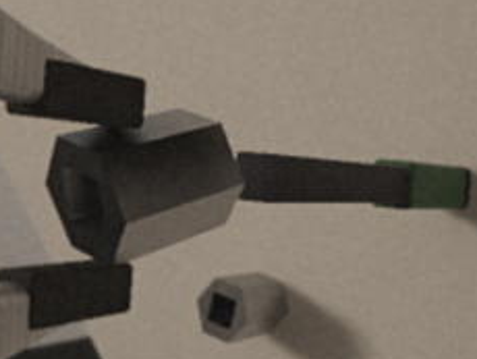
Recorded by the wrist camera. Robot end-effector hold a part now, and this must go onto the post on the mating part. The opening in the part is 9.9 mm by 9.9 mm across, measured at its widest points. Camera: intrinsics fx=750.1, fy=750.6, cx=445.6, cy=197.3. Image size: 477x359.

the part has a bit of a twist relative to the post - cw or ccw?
cw

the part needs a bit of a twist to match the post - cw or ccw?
ccw

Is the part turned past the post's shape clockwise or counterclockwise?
clockwise

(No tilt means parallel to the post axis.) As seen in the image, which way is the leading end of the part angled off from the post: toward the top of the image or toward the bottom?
top

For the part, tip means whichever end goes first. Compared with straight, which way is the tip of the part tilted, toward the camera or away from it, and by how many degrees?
Toward the camera, 12°

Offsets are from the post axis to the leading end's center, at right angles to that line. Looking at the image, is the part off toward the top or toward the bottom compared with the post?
It's off toward the top of the image.

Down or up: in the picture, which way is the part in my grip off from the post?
up
